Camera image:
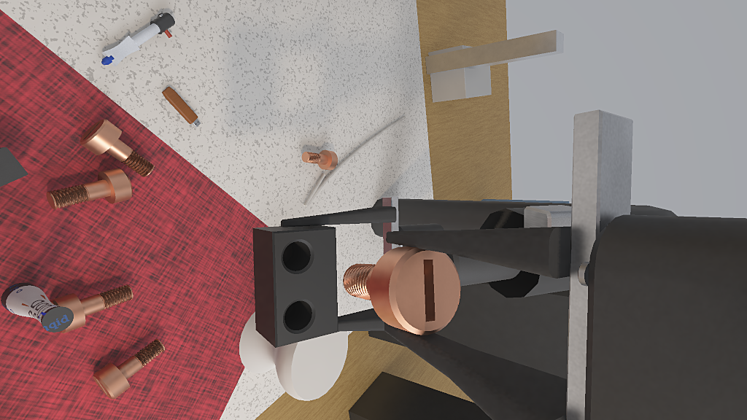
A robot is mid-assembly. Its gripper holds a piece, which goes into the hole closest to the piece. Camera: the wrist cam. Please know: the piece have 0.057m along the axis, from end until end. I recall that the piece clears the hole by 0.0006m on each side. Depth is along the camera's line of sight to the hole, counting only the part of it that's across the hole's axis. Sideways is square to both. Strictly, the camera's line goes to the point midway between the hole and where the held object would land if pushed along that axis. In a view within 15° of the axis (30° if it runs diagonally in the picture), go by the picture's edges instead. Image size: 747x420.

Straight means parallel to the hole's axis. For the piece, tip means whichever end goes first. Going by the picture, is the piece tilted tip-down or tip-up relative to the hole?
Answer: tip-down
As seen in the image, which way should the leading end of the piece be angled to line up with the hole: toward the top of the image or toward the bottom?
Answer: top
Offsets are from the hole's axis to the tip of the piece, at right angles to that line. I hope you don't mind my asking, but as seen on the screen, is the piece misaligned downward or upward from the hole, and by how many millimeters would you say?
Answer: Downward, 2.4 mm
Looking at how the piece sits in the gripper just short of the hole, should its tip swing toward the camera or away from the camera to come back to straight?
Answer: Its tip should swing 9° toward the camera.
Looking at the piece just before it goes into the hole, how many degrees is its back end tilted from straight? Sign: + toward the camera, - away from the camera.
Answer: +9°
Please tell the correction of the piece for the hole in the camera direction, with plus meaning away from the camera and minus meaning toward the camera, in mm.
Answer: -9.4 mm
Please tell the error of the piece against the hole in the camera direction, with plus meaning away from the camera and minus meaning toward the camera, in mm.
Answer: +9.4 mm
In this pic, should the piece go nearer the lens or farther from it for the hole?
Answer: Nearer
